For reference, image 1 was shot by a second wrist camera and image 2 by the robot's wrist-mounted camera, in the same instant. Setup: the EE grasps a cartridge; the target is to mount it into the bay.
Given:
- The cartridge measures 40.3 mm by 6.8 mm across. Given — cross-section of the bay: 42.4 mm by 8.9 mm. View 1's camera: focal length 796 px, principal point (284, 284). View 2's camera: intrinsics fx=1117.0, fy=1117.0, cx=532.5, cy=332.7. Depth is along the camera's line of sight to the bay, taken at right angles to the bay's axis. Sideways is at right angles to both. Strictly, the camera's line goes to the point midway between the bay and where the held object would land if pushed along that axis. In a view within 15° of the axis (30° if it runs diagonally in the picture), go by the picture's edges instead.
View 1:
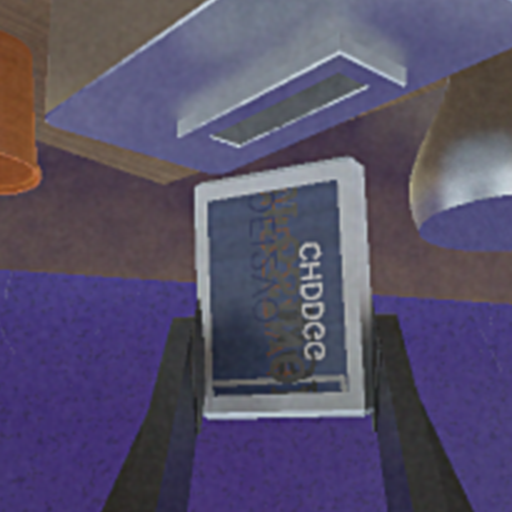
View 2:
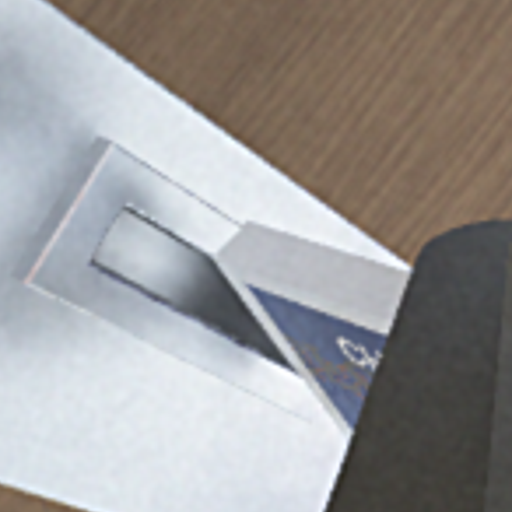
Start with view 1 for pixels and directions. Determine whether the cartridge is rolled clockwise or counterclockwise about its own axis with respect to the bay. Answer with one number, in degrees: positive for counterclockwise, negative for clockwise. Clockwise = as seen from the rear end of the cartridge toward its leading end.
-19
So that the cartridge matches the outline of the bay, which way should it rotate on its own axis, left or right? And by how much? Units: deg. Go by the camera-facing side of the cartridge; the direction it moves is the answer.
19 deg left
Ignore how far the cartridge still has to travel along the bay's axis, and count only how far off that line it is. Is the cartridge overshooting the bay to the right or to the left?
left
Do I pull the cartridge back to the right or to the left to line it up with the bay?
right
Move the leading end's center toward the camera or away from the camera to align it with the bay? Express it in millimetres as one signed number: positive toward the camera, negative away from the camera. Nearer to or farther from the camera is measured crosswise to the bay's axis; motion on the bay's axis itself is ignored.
2.8
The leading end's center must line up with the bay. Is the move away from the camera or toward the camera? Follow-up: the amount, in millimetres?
2.8 mm toward
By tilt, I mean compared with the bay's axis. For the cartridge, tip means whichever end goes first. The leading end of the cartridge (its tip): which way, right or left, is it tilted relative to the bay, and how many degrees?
Left, 2°
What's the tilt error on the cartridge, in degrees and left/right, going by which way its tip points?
2° left
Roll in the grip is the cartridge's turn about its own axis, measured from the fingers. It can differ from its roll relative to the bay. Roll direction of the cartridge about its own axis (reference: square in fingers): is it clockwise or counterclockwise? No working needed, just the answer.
Counterclockwise
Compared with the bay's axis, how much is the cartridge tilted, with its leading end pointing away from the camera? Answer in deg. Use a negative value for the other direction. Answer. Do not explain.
-6
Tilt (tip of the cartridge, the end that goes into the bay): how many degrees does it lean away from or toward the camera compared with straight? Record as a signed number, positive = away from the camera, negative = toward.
-6°
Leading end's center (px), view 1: (275, 172)
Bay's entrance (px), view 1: (283, 113)
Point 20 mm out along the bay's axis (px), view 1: (285, 196)
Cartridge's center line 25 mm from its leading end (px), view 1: (280, 280)
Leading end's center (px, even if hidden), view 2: (295, 337)
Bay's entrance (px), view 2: (225, 300)
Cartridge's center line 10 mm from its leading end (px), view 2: (345, 356)
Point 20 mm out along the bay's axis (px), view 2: (306, 346)
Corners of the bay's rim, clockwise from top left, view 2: (126, 204), (335, 330), (307, 379), (89, 263)
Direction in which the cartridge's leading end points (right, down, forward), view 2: [-0.78, -0.26, 0.56]
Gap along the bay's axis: 13.1 mm
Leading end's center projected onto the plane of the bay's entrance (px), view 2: (243, 307)
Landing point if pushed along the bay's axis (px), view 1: (274, 119)
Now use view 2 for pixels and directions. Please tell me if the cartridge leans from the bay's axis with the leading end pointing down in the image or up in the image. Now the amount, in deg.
6 deg down
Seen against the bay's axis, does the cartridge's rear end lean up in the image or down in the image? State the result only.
Up
